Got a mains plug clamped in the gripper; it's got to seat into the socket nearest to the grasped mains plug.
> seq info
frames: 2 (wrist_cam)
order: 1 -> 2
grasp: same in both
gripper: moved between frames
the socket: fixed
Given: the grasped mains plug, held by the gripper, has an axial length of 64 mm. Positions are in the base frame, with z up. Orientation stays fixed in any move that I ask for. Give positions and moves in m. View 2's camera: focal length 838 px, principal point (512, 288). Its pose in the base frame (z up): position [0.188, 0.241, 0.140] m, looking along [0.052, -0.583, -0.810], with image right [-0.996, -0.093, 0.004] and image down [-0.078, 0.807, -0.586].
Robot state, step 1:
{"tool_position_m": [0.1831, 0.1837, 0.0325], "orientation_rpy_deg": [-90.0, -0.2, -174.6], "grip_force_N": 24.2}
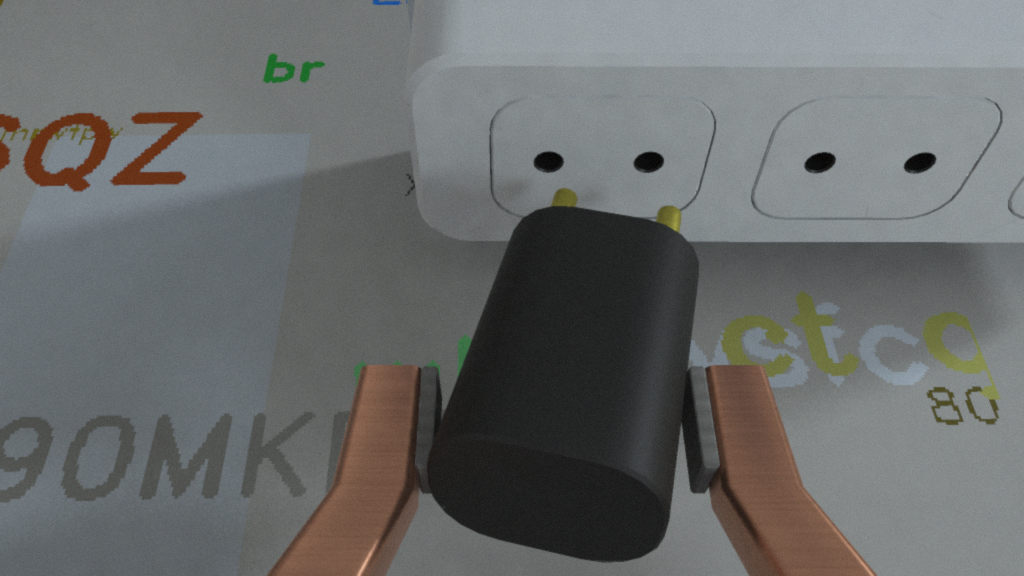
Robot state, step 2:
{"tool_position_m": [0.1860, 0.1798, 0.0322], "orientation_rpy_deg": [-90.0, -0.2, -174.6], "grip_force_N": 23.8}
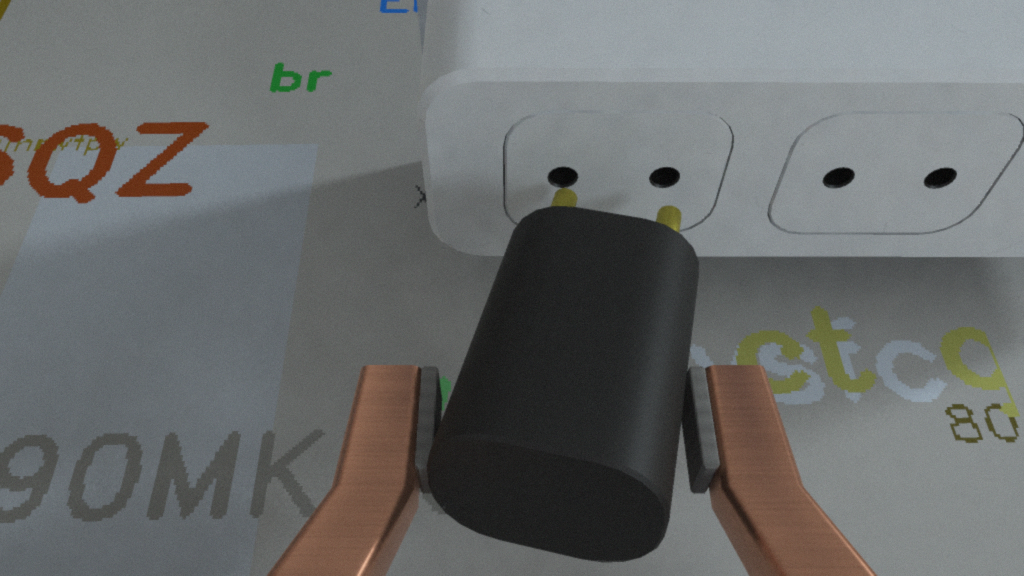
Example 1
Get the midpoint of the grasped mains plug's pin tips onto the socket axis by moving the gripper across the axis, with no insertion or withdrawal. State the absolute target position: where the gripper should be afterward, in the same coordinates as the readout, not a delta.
[0.1862, 0.1798, 0.0323]
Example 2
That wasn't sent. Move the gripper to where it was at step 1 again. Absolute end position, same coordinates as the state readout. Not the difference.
[0.1831, 0.1837, 0.0325]
